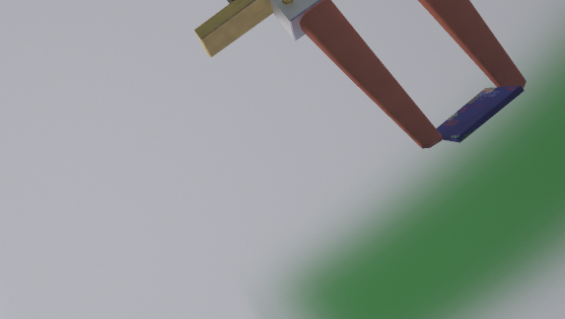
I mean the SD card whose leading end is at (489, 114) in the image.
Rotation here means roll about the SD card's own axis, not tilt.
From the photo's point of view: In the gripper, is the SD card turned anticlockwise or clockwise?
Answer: Anticlockwise
